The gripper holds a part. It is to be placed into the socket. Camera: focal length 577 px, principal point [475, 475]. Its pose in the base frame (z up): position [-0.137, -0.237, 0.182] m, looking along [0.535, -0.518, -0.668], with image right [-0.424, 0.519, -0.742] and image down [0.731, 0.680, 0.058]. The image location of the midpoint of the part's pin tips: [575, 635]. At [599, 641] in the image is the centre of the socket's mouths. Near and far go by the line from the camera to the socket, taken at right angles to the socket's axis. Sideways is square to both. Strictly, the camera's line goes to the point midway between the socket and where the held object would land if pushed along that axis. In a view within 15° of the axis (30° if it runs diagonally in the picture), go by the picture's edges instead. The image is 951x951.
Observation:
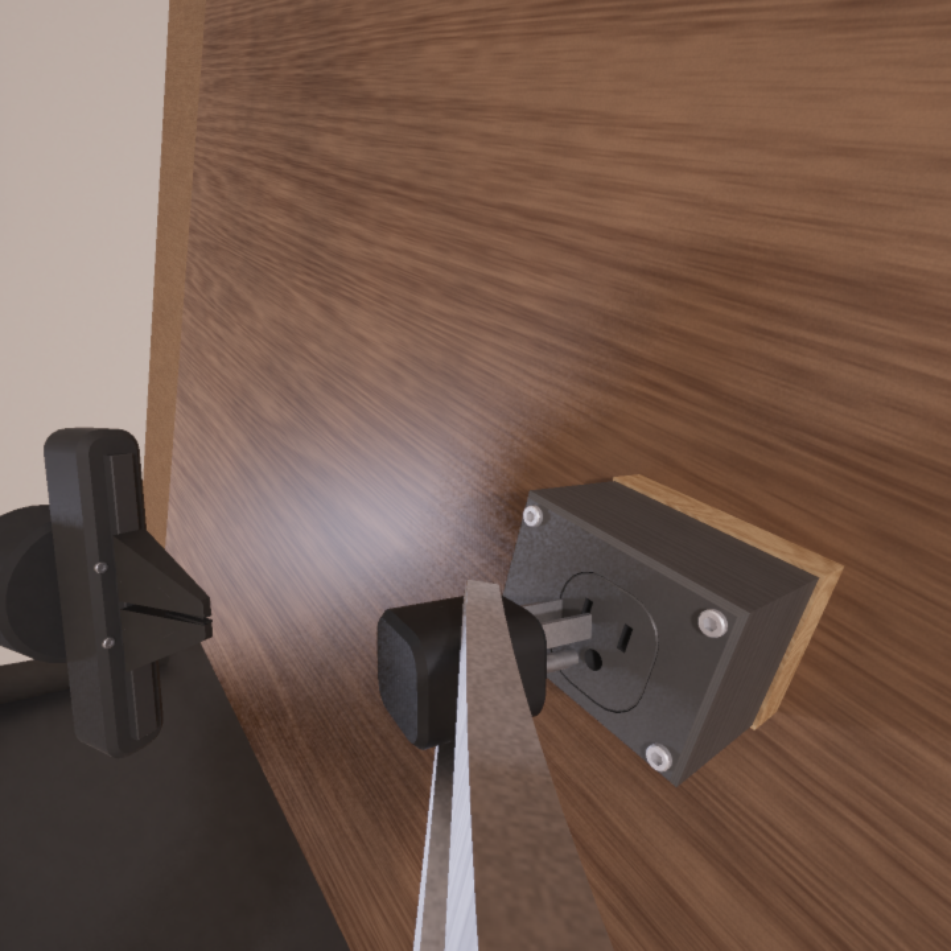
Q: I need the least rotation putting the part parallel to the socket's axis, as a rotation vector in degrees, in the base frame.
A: [-10, -10, 0]

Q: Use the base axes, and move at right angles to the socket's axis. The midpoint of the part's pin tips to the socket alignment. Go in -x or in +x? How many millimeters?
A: -x, 4 mm

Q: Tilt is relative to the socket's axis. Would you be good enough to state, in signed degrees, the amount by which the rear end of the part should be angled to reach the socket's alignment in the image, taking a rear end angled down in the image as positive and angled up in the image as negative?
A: +7°

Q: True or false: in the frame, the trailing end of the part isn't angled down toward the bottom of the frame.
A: True

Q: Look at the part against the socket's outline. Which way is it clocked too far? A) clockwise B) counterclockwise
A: B

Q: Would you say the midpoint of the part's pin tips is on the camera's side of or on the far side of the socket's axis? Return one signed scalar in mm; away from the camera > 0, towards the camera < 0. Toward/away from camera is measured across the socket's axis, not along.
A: 6

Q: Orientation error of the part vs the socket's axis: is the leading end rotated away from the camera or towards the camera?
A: towards

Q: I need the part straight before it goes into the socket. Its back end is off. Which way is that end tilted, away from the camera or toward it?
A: Away from the camera.

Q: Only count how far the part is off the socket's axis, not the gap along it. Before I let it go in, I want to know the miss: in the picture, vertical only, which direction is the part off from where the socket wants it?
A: Up

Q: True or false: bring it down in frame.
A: True

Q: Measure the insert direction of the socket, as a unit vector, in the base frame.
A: [0.00, 0.00, -1.00]
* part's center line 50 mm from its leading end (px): [397, 676]
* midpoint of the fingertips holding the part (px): [467, 646]
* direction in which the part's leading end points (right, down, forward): [0.88, -0.06, 0.46]
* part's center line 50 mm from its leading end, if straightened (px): [425, 693]
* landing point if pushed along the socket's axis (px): [579, 633]
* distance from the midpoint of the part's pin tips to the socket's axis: 7 mm
